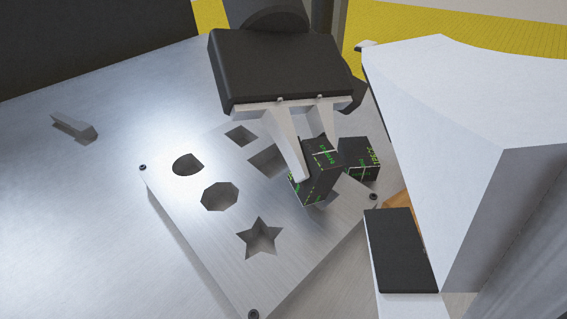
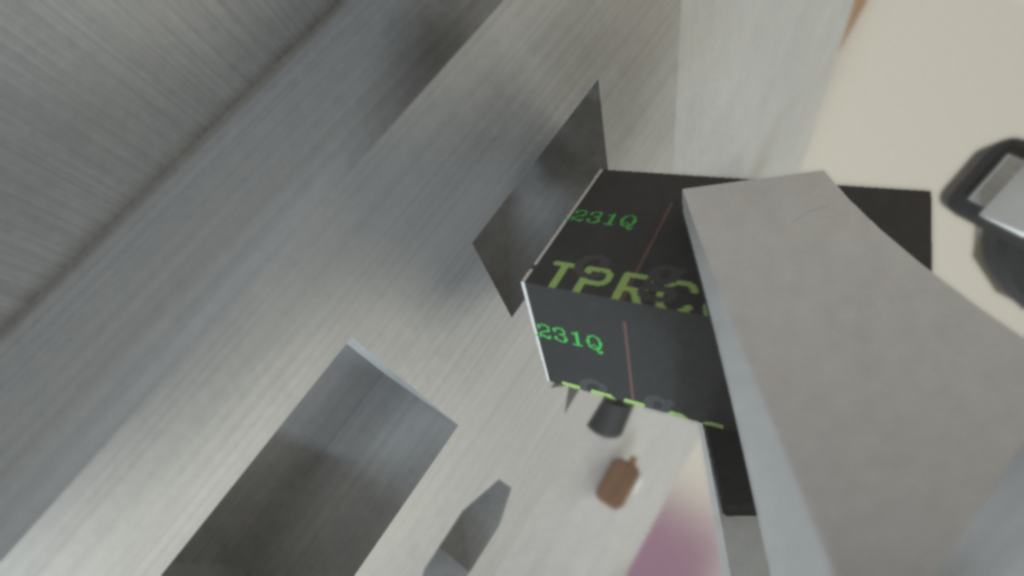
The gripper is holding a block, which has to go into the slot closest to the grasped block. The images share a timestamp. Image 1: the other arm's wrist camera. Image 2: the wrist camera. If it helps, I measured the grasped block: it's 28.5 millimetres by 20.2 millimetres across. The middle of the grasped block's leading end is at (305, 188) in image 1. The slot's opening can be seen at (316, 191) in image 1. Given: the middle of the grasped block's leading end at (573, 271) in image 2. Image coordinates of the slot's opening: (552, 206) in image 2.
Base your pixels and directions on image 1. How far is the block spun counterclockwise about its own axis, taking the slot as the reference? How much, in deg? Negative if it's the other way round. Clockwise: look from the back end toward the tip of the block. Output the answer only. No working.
-18.0
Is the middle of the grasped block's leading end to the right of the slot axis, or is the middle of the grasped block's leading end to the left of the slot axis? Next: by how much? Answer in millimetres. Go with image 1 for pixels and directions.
8.8 mm left
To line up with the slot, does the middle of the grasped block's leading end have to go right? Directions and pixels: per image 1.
Yes
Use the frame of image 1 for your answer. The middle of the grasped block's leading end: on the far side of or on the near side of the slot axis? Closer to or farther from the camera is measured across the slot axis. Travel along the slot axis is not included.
Near side
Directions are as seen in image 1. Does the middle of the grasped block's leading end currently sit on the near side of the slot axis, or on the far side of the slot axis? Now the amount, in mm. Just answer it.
3.0 mm to the near side
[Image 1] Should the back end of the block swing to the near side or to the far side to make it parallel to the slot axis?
Far side
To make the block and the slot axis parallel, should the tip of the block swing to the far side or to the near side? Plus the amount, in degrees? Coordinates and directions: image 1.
1.9° to the near side
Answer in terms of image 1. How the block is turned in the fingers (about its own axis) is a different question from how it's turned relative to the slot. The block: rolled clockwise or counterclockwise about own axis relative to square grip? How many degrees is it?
0.0°
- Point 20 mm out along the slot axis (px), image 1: (317, 175)
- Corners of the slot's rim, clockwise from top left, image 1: (293, 188), (311, 174), (340, 194), (321, 210)
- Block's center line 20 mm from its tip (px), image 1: (313, 173)
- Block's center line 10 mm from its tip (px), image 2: (634, 282)
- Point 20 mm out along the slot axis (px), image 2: (673, 257)
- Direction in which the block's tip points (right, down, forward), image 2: [-0.86, -0.17, 0.48]
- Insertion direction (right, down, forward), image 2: [-0.80, -0.42, 0.44]
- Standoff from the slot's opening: 5.8 mm
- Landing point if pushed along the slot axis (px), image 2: (543, 257)
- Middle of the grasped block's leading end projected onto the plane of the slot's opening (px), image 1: (305, 193)
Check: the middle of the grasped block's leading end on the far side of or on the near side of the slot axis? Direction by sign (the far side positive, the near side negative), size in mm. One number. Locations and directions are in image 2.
+5.0
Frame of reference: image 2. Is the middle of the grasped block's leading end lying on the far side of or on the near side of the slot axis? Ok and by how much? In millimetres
5.0 mm to the far side
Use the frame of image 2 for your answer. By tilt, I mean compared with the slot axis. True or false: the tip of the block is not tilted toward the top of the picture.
True
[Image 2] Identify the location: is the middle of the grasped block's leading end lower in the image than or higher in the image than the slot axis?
Lower
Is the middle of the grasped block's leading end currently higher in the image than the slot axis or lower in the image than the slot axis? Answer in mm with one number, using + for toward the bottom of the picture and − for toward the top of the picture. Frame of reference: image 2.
+7.9
